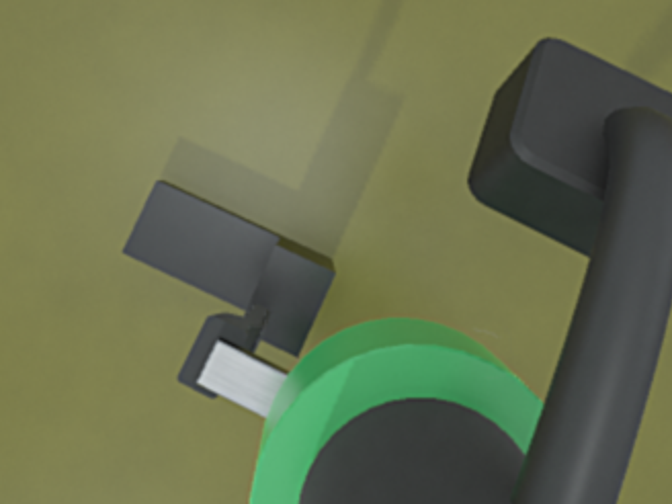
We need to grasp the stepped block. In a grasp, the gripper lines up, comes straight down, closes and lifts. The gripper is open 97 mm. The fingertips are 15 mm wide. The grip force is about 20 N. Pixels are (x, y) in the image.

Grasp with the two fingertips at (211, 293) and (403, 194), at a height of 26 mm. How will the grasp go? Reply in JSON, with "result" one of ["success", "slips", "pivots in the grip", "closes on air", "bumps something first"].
{"result": "slips"}
